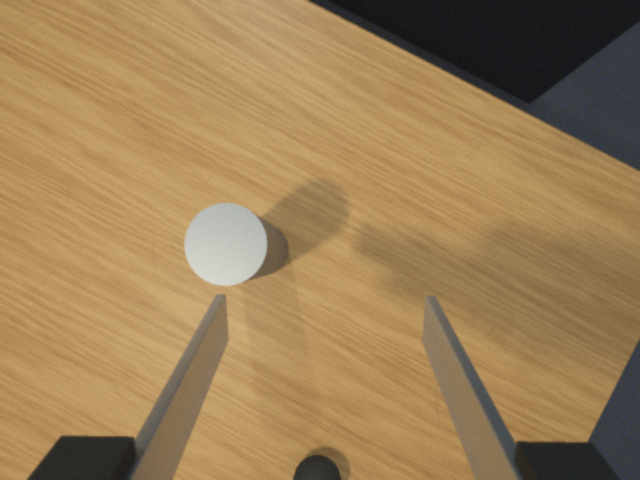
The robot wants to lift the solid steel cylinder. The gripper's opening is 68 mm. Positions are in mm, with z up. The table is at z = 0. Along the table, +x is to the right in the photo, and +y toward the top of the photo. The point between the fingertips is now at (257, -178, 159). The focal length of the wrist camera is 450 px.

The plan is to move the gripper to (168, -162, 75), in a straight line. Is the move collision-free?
No.

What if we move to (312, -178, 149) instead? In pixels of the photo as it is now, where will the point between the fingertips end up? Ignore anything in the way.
(474, 315)

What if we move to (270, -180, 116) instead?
(354, 310)

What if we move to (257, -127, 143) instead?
(325, 180)

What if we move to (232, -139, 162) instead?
(253, 207)

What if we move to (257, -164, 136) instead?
(325, 275)

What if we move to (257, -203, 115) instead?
(325, 362)

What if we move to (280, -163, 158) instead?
(390, 277)

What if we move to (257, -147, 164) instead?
(325, 230)
